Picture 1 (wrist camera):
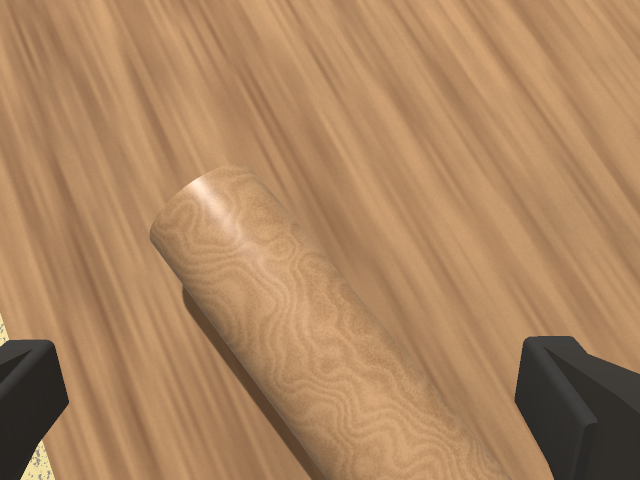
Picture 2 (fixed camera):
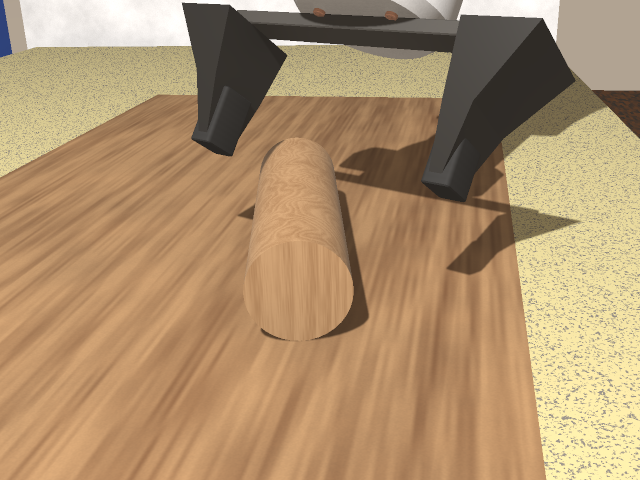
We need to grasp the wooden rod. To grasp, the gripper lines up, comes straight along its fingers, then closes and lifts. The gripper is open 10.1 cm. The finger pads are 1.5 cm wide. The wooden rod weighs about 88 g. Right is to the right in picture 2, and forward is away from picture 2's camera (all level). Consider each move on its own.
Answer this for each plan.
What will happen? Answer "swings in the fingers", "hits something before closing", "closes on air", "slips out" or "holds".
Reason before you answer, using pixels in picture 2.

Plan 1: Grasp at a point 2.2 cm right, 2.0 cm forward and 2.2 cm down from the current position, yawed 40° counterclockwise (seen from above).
Open fingertips: (248, 208) and (485, 198)
Their height above the table: 2.3 cm
Way in: clear.
The fingers overlap it by 2.2 cm from their tips.
Width at the pads: 3.6 cm
Once gripped, the pads press on it about 5° from head-on.
Weight: about 88 g
Center of mass: (297, 221)
The pads can hold that.
Answer: holds

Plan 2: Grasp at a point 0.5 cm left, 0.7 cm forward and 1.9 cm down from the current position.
Open fingertips: (215, 187) and (412, 233)
Their height above the table: 2.6 cm
Way in: clear.
The fingers overlap it by 1.8 cm from their tips.
They meet a corner or a slope.
That's too steep for friction to hold.
Answer: slips out

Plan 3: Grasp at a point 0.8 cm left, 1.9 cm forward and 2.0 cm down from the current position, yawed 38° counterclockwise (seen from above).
Open fingertips: (178, 204) and (417, 196)
Their height above the table: 2.6 cm
Way in: clear.
The fingers overlap it by 1.8 cm from their tips.
Width at the pads: 3.5 cm
Once gripped, the pads press on it about 15° from head-on.
Weight: about 88 g
Center of mass: (297, 221)
The pads can hold that.
Answer: holds

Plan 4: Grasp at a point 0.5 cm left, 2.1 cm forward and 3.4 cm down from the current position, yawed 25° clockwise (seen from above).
Open fingertips: (258, 197) and (366, 270)
Their height above the table: 1.2 cm
Way in: a finger hits the wooden rod at (303, 138).
Answer: hits something before closing

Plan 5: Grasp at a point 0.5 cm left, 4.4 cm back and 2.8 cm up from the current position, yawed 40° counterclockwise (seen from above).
Open fingertips: (137, 130) and (450, 118)
Their height above the table: 7.3 cm
Way in: clear.
Between the pads: nothing. They close 5.6 cm to the side of it.
Answer: closes on air
